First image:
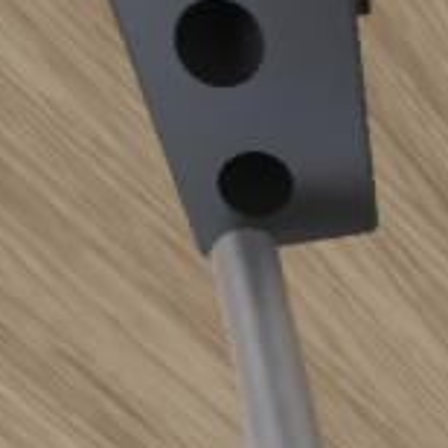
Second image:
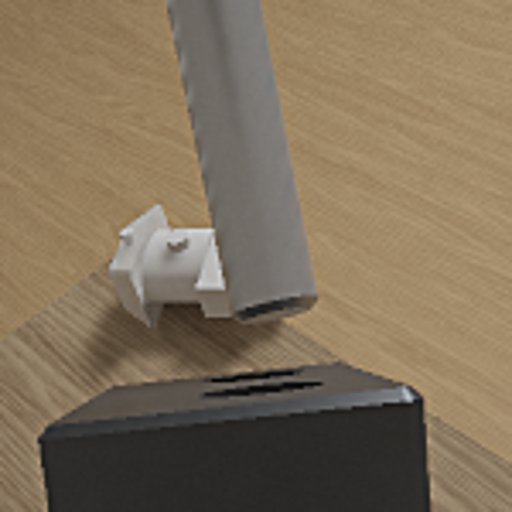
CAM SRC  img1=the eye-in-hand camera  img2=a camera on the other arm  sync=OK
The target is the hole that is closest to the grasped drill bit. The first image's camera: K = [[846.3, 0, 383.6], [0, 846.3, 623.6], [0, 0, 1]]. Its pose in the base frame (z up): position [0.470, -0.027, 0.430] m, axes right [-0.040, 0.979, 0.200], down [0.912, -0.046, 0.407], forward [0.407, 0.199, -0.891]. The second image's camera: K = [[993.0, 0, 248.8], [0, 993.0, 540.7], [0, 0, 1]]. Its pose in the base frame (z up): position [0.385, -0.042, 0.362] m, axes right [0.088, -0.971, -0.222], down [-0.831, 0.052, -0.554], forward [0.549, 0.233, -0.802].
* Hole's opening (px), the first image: [255, 185]
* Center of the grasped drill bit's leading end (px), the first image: [243, 248]
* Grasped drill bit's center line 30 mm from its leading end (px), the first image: [280, 415]
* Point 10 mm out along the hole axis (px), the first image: [260, 233]
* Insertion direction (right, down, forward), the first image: [-0.12, -0.92, 0.38]
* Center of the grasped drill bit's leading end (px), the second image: [276, 315]
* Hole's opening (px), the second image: [253, 376]
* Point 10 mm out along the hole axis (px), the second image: [244, 285]
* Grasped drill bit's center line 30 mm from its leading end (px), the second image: [223, 53]
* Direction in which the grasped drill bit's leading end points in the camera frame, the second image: [0.20, 0.97, 0.10]
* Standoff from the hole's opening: 6.4 mm
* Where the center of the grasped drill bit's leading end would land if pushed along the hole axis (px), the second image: [282, 370]
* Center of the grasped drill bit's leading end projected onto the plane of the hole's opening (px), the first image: [241, 218]
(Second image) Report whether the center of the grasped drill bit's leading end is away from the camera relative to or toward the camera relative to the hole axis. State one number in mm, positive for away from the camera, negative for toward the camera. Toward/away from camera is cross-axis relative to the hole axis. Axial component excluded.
+5.7
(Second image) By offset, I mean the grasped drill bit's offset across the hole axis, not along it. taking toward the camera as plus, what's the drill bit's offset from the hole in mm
-5.7 mm
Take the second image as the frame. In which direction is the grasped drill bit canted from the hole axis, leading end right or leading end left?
Right
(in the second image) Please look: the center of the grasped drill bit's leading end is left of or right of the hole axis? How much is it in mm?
Right, 3.3 mm
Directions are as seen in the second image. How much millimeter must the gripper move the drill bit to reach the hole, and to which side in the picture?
3.3 mm to the left
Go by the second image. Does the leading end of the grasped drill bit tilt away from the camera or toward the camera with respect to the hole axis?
Toward
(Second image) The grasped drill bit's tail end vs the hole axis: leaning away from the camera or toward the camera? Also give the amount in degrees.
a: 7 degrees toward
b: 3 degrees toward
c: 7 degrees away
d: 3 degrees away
c
